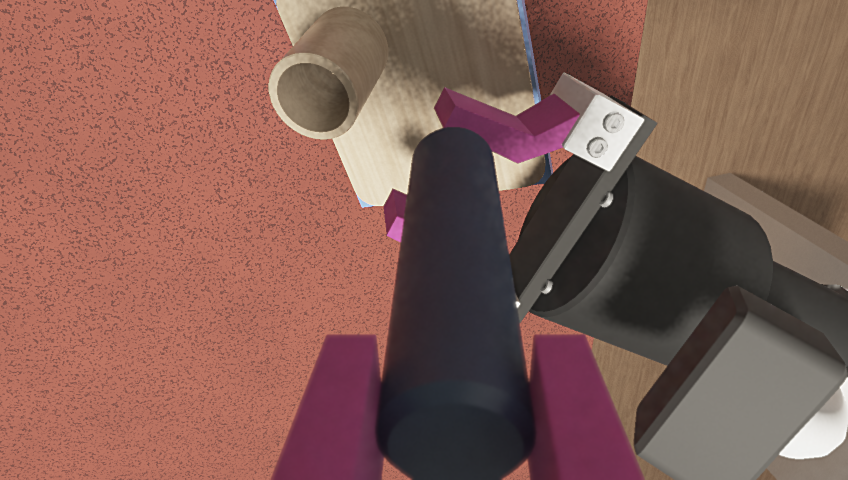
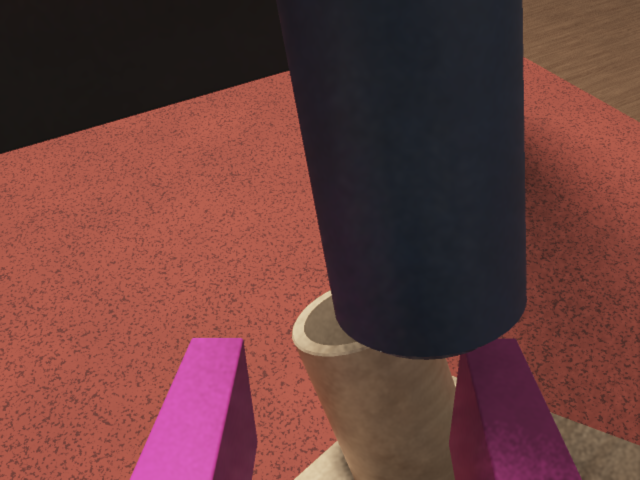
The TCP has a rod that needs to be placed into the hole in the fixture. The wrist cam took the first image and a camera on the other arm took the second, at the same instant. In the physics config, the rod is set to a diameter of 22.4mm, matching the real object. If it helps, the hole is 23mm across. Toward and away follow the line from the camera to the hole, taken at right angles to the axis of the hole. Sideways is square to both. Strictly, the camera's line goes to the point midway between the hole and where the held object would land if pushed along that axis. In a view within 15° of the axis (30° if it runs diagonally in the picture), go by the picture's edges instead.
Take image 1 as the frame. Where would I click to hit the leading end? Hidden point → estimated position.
(452, 163)
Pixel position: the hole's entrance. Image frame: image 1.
(313, 99)
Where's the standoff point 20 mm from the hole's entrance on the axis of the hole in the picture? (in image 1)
(289, 131)
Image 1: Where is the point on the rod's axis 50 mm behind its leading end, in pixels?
(453, 270)
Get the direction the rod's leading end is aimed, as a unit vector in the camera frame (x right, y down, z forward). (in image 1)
[0.04, -0.54, 0.84]
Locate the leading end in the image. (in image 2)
(428, 310)
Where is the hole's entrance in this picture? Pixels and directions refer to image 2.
(356, 310)
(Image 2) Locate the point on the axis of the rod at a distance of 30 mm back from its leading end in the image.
(402, 56)
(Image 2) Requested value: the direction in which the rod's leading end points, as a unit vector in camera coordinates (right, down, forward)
[0.17, 0.88, 0.44]
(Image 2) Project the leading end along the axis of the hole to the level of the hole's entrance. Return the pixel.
(473, 443)
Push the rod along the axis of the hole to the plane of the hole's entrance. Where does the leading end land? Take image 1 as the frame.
(462, 124)
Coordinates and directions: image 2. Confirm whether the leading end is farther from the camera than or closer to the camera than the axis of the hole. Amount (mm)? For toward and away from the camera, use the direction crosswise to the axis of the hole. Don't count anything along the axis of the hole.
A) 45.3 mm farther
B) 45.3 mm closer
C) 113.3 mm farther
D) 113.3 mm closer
B
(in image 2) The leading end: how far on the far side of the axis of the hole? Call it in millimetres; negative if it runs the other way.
-45.3
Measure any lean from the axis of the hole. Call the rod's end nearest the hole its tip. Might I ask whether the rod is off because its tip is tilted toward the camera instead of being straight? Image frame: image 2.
No
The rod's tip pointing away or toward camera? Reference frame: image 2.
away
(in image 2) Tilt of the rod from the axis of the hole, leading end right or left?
left
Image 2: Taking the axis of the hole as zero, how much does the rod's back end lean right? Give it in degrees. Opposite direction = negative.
10
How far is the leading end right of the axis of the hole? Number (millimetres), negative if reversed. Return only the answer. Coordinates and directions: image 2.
10.3
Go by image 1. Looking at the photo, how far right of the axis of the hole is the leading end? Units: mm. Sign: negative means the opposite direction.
43.7
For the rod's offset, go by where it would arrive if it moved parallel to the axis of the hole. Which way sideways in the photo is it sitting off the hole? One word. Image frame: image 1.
right
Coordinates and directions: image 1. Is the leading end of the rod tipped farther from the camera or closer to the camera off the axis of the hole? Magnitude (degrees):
farther, 11°
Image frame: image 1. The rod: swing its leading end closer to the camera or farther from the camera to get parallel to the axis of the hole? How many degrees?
closer, 11°
